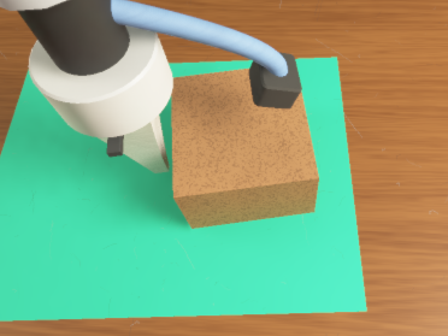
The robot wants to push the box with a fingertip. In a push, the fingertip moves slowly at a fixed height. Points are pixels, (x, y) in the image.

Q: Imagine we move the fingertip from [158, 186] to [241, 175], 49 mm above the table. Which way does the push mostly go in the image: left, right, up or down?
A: right

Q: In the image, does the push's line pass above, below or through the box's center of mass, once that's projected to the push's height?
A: Below it

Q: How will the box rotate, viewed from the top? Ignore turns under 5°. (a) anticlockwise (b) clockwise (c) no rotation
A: a
